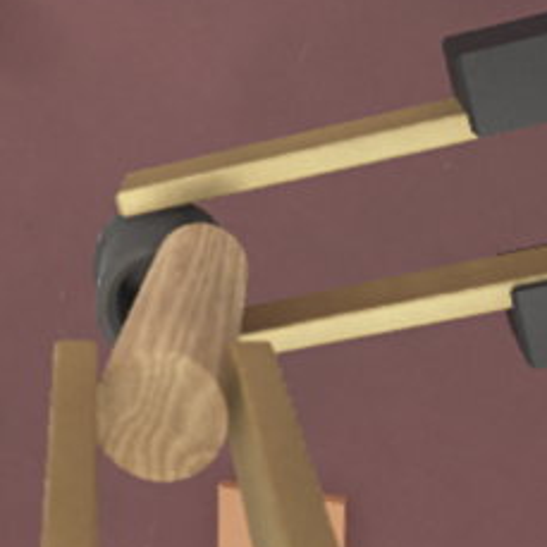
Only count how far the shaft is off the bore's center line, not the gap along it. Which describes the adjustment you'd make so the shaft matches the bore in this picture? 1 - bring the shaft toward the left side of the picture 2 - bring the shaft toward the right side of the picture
1

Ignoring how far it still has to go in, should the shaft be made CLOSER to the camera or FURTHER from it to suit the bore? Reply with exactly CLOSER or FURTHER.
FURTHER

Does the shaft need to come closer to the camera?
No.

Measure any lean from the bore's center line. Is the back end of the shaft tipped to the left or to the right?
left

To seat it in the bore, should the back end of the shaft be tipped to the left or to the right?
right

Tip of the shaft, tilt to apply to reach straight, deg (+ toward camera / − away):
6°

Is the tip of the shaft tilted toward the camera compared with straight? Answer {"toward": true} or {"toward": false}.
{"toward": false}

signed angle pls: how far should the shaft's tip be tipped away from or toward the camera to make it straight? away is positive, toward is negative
-6°
